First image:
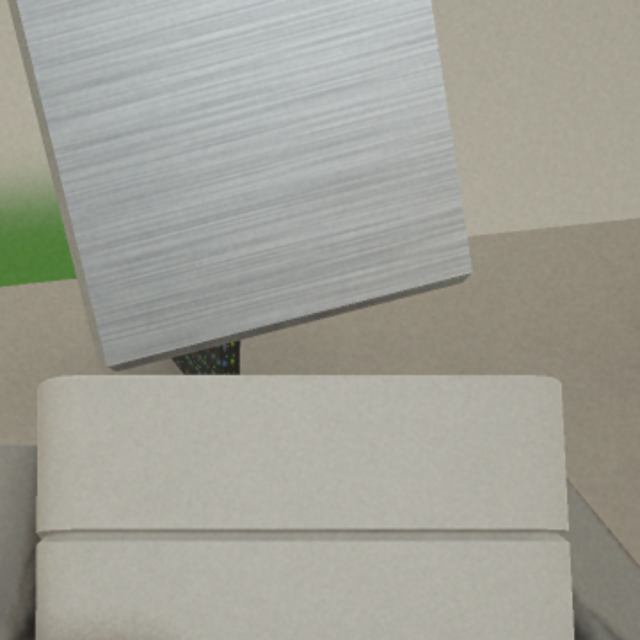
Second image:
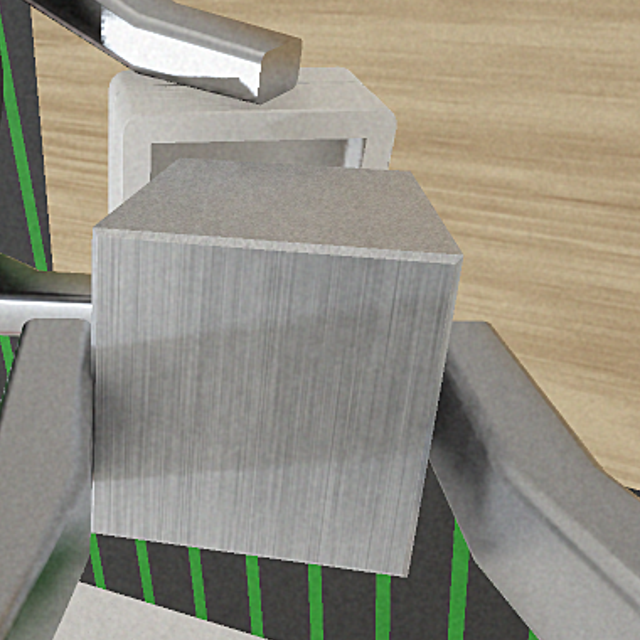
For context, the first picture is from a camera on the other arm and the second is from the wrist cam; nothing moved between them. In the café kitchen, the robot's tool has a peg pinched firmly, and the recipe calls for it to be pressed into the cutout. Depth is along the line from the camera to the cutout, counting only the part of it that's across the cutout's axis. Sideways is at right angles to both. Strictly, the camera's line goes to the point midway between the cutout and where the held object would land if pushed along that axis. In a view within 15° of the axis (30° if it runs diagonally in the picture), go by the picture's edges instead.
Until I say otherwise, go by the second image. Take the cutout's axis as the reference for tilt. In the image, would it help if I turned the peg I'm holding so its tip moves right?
No
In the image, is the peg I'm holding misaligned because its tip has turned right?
Yes
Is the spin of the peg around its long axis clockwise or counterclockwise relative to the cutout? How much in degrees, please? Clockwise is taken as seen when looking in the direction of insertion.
0°
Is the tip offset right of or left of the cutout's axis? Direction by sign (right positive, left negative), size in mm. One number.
+2.5
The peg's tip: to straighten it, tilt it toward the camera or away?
Toward, by 22°.
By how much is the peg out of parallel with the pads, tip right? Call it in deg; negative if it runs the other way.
+13
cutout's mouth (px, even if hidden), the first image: (260, 431)
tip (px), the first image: (253, 328)
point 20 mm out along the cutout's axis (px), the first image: (257, 268)
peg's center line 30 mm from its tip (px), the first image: (199, 69)
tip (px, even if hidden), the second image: (281, 274)
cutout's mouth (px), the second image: (249, 239)
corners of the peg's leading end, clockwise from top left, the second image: (184, 162), (404, 175), (374, 380), (174, 360)
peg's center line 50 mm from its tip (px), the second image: (262, 375)
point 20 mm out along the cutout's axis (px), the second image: (275, 293)
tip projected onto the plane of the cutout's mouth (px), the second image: (264, 238)
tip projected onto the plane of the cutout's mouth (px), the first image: (255, 436)
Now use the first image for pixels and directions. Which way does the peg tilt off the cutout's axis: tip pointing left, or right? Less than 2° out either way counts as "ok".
right
